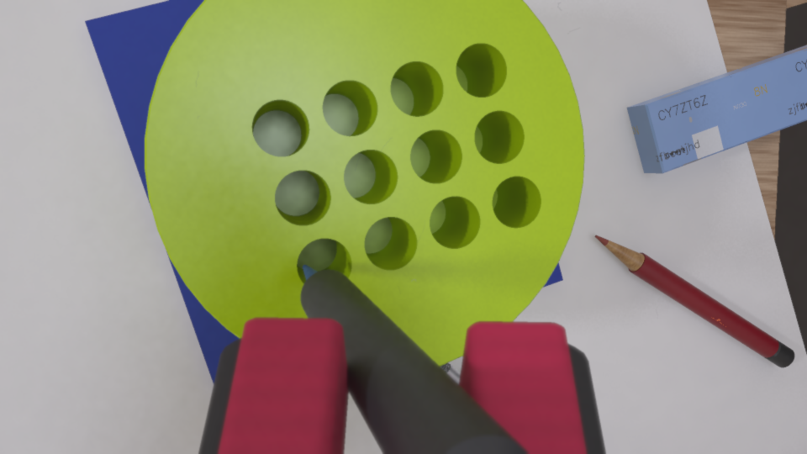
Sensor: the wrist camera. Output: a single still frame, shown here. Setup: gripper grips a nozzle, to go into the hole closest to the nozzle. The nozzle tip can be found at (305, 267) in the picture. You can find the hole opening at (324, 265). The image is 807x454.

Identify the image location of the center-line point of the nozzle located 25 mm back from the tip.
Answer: (322, 290)

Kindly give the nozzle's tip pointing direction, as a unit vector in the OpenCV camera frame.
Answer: [-0.27, -0.11, 0.96]

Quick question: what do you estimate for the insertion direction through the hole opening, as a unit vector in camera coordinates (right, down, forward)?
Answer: [-0.21, -0.09, 0.97]

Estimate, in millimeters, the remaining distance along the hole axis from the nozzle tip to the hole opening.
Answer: Can't tell exactly when looking along the axis: about 0 to 5 mm. A side view would settle it.

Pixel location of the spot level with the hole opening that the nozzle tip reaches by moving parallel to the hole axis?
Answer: (305, 267)

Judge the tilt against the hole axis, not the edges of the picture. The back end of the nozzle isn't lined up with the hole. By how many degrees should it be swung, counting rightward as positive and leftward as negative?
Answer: -3°

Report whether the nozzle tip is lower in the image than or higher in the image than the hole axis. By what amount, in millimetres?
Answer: 0.2 mm lower

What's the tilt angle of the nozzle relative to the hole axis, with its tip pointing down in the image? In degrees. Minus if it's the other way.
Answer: -1

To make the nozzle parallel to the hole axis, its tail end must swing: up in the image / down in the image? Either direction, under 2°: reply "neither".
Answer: neither
